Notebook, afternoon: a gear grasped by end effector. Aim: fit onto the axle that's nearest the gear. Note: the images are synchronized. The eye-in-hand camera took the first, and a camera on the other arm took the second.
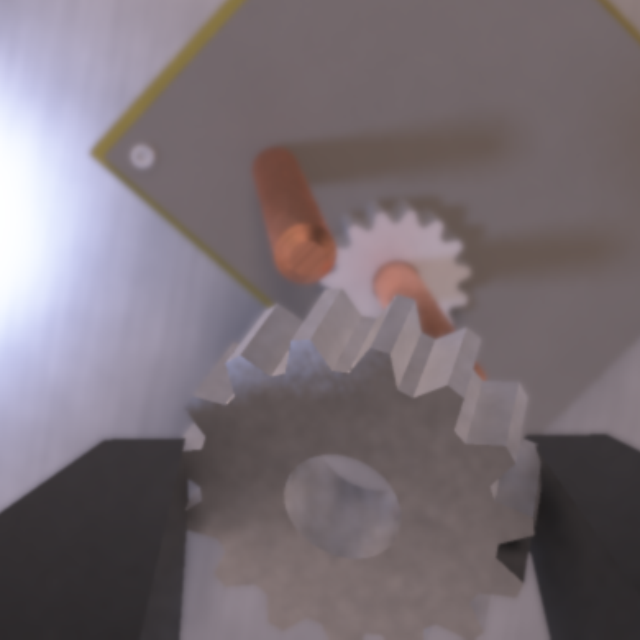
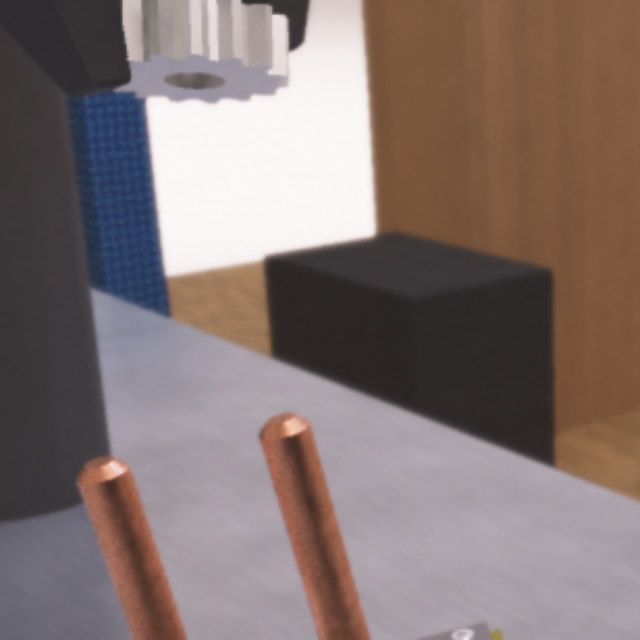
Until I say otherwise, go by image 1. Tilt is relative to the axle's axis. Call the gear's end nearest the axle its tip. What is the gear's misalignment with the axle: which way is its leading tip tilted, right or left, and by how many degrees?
Right, 24 degrees
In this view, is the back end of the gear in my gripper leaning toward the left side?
Yes
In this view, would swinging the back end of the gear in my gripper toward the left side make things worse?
Yes
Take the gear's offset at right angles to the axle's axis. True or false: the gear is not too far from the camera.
True
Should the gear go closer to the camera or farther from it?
Farther
